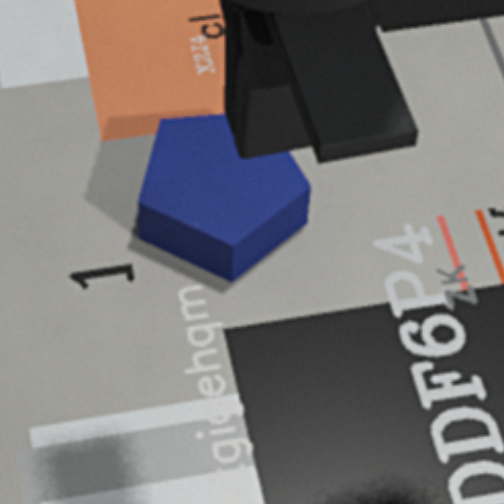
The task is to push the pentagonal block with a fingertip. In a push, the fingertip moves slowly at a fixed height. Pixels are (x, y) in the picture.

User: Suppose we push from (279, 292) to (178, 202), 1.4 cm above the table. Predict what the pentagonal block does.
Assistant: It slides, and turns clockwise by about 45° (seen from above).
